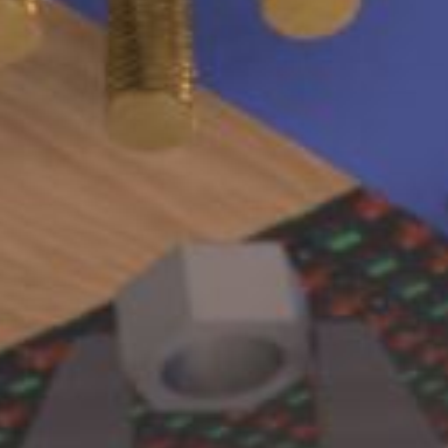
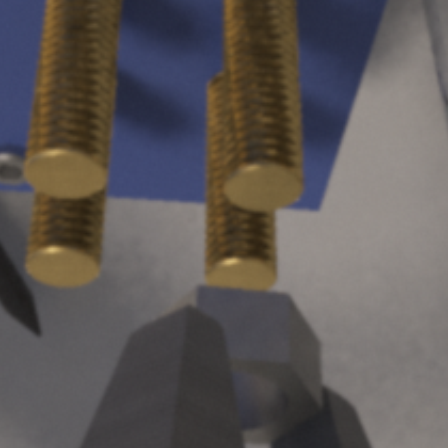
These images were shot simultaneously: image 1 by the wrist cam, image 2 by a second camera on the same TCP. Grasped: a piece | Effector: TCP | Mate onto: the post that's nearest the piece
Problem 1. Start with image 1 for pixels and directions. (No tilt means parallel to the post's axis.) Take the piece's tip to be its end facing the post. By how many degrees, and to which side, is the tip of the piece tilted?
6° to the left
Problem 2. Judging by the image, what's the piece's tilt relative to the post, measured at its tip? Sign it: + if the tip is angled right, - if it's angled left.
-6°
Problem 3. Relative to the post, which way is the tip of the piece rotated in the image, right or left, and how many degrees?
Left, 6 degrees
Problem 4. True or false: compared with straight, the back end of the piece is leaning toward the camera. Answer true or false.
false
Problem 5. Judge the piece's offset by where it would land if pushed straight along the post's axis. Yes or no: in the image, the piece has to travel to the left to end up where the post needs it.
Yes
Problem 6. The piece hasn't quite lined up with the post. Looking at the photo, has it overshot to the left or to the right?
It has overshot to the right.
